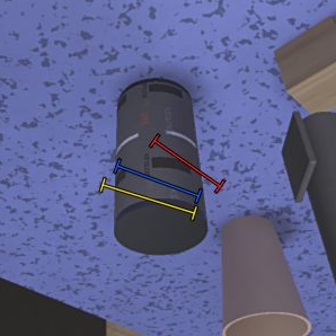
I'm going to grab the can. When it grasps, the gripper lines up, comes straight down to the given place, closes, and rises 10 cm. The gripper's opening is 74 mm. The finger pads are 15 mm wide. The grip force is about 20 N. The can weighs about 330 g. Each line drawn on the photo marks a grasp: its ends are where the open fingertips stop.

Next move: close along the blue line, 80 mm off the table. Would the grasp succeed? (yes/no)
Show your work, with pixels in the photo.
Open fingertips: [117, 166] and [198, 196]
Way in: clear.
The fingers overlap it by 42 mm from their tips.
Width at the pads: 65 mm
Once gripped, the pads press on it head-on.
Weight: about 330 g
Center of mass: [157, 161], 1 mm horizontally from the middle of where it's gripped
The pads can hold that.
Answer: yes
